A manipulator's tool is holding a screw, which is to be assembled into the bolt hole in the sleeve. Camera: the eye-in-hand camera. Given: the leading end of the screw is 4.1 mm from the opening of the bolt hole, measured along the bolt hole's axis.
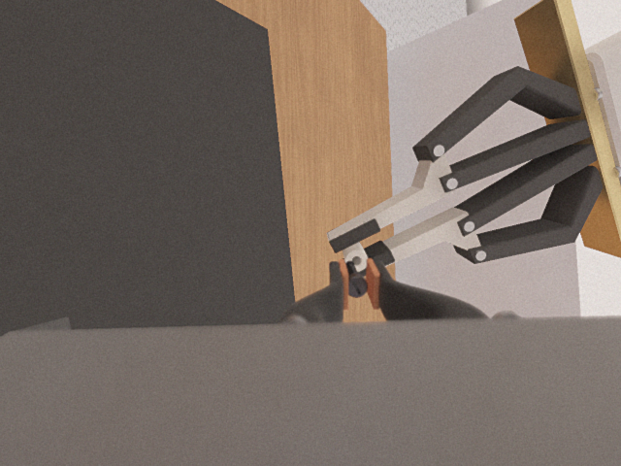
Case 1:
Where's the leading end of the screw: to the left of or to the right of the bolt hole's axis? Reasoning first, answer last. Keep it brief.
Tip at (349, 265), bolt hole at (356, 261)
Gap along the axis ≈ 4.1 mm
Pushed straight in, it lands at (348, 261)
Its miss has a component of 7.8 px to the left
Scale that way ≈ 2.36 px/mm
Offset = 7.8 / 2.36 = 3.3 mm
Final answer: left
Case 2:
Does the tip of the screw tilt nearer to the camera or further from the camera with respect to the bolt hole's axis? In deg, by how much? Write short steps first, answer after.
If it were straight, the screw would be seen about 22° from end-on
It's seen about 18° from end-on
Its back end leans 22 - 18 = 4° nearer to the camera, so its tip points further from the camera
Final answer: further, 4°
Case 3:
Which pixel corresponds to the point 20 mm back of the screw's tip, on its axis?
(355, 282)
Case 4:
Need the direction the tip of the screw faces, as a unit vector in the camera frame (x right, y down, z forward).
[0.02, -0.19, 0.98]
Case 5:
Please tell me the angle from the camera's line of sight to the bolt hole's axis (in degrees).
21°
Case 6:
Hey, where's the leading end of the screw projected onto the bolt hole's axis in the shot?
(358, 264)
